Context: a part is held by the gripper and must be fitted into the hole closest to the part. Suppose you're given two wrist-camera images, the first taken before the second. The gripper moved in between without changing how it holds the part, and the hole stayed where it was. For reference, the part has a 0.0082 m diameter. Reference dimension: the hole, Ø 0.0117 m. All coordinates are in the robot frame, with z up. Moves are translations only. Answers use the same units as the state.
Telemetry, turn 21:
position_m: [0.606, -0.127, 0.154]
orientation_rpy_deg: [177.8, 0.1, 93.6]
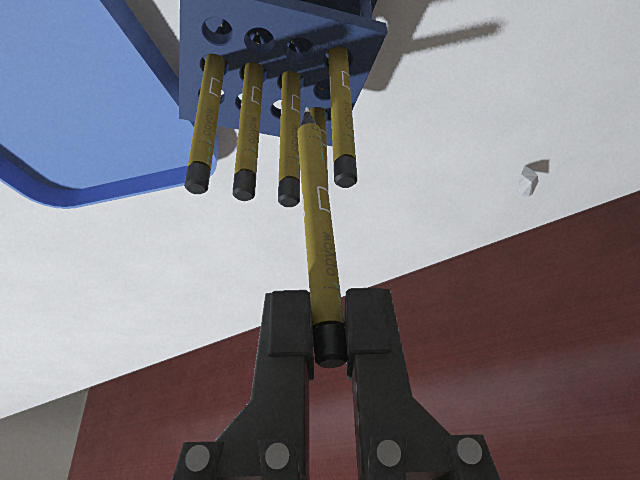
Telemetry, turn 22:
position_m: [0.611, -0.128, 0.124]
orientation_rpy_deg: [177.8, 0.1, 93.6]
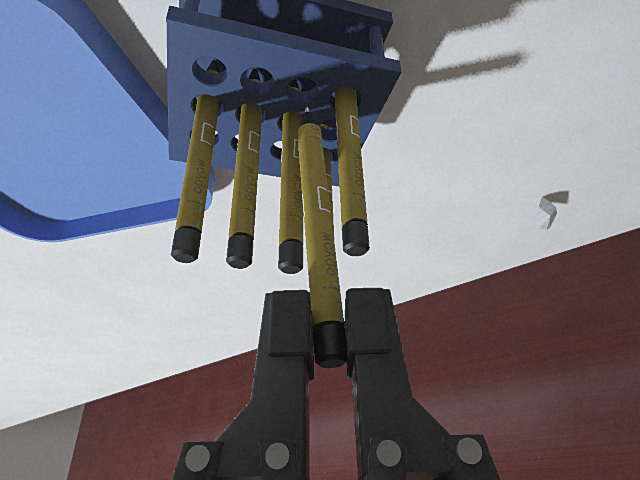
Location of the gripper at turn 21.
[0.606, -0.127, 0.154]
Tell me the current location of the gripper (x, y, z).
[0.611, -0.128, 0.124]
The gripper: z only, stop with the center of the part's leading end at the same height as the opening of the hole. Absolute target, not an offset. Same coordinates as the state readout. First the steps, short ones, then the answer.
Now at [0.611, -0.128, 0.124]
Move by [0.000, 0.000, -0.007]
x: 0.611 + 0.000 = 0.611
y: -0.128 + 0.000 = -0.128
z: 0.124 - 0.007 = 0.117
Answer: [0.611, -0.128, 0.117]
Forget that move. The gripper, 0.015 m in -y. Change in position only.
[0.000, -0.015, 0.000]
